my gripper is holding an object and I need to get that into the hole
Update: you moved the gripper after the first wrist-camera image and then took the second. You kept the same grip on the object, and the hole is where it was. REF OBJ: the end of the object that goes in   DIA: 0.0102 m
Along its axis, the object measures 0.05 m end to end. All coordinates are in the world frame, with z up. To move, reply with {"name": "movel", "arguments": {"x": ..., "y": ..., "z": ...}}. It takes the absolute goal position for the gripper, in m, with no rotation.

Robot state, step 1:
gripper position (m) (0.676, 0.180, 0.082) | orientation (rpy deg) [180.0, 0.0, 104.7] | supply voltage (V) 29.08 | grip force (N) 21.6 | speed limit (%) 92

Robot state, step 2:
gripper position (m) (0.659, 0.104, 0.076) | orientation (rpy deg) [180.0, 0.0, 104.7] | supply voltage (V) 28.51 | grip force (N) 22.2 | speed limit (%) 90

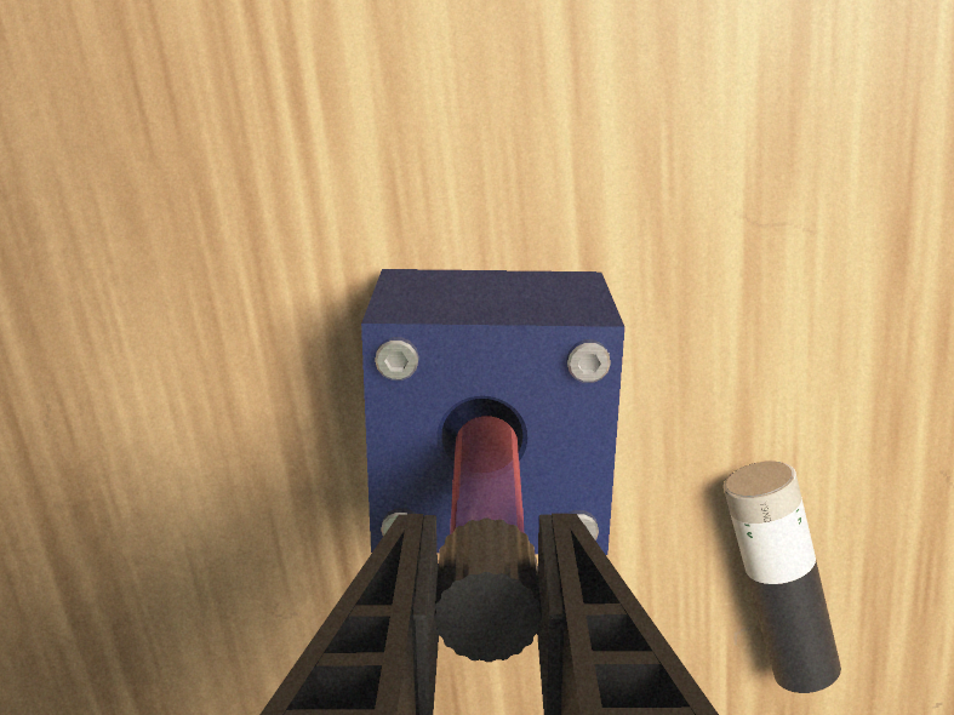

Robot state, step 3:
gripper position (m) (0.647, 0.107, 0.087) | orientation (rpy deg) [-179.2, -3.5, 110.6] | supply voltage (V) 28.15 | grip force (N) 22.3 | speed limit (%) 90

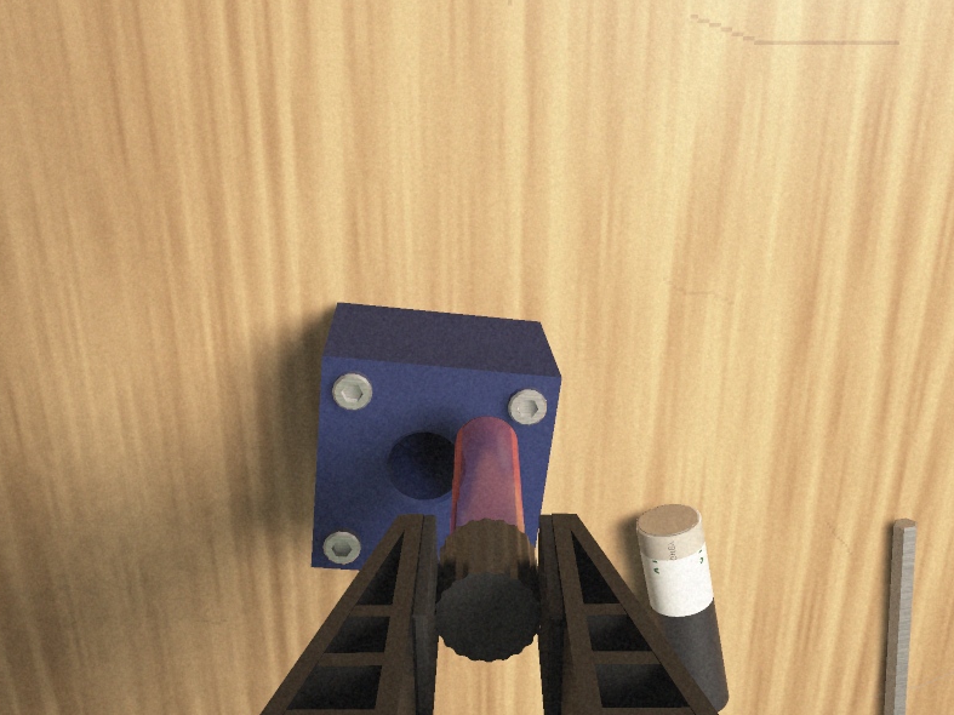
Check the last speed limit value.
90%
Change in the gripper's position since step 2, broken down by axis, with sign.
(-0.012, 0.003, 0.011)
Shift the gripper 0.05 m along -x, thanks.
{"name": "movel", "arguments": {"x": 0.597, "y": 0.107, "z": 0.087}}
